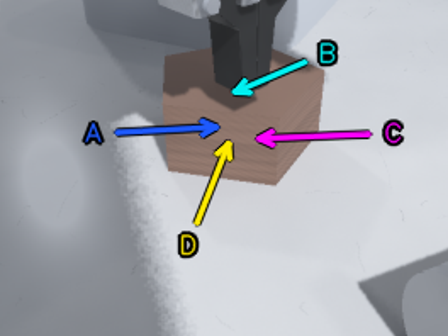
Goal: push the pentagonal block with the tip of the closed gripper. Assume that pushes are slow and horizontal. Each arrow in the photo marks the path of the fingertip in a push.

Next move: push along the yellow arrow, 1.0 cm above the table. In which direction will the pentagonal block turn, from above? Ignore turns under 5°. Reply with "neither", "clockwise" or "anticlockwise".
neither
